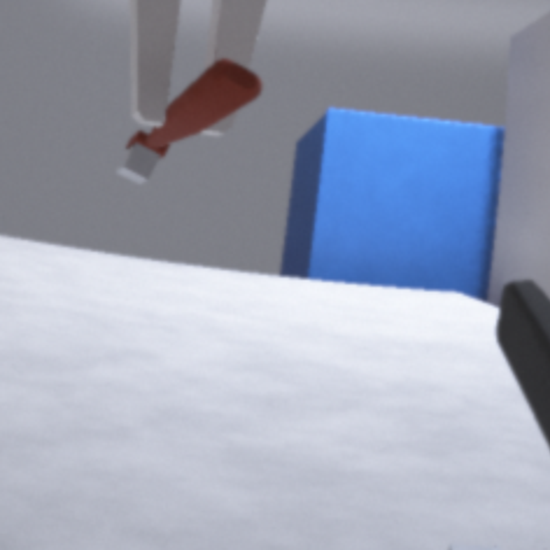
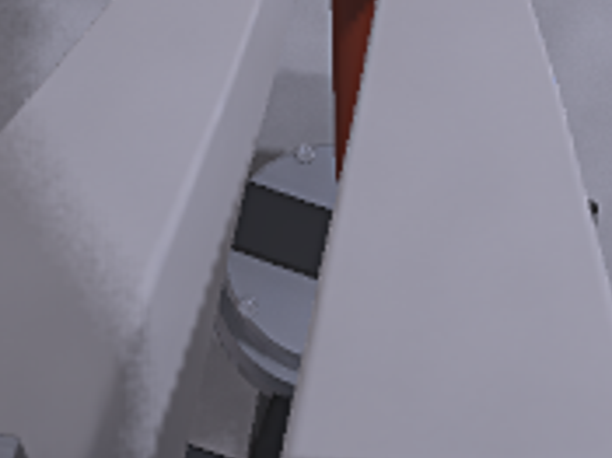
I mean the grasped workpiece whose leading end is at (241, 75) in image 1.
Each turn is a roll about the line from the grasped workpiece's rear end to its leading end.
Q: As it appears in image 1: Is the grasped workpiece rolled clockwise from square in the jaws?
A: yes
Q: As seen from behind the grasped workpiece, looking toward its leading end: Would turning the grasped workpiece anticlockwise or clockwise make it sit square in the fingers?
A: clockwise
